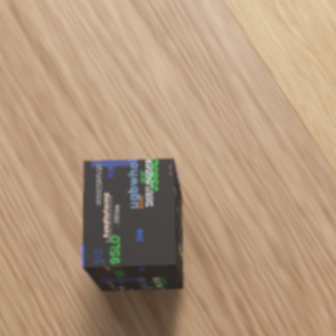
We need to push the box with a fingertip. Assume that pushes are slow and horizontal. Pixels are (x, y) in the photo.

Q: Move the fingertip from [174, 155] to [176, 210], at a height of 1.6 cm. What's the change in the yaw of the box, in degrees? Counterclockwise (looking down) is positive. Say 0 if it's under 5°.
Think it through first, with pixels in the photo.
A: In the photo, it goes mostly down.
The center of mass is at [136, 227]. Projected to the push's height, it's at [140, 236].
The push's line passes right of the center of mass.
Pushing down, right of the center of mass, turns it clockwise.
Answer: -11
